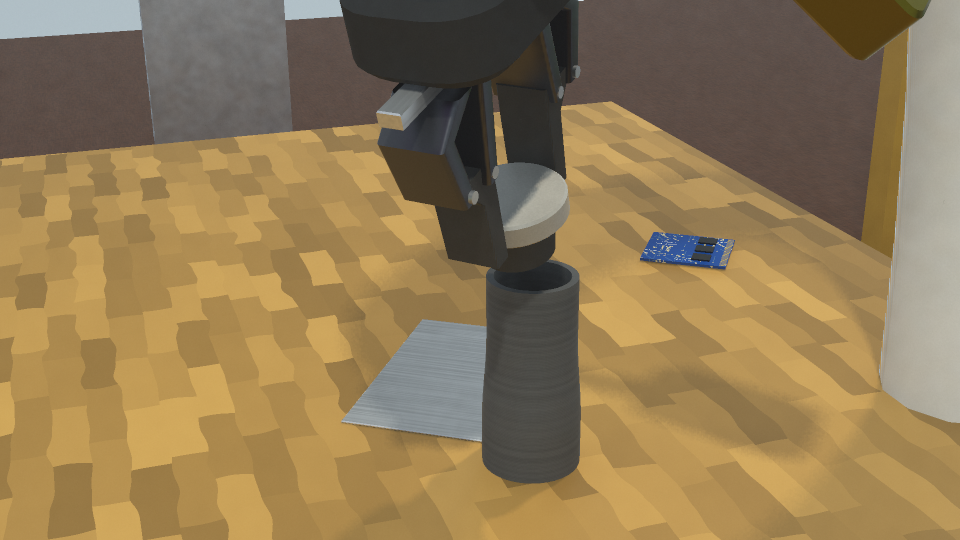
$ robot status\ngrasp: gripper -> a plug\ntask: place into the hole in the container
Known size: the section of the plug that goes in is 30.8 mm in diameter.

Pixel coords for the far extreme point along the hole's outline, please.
(532, 260)

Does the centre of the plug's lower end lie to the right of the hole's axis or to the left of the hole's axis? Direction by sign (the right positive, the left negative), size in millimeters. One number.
-5.7

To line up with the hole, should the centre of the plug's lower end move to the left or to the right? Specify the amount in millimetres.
right, 5.7 mm

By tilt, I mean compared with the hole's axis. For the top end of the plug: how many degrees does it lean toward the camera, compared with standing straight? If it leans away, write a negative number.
+16.3°

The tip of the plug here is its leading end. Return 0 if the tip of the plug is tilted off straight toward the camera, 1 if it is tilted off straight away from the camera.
1

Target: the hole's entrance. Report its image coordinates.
(532, 275)

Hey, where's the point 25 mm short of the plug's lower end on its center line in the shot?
(509, 195)

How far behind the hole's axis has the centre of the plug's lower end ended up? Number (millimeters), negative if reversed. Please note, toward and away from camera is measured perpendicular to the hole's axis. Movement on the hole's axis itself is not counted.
-11.7

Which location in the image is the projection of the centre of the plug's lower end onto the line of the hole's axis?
(533, 238)

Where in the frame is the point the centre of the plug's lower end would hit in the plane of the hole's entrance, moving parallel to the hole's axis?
(517, 286)

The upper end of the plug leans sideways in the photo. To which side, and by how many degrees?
Left, 7.4°

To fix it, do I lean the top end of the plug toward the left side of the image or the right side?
Right side

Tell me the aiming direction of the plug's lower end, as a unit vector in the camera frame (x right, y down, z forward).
[0.15, 0.78, 0.61]

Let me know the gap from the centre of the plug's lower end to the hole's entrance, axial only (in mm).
15.7 mm
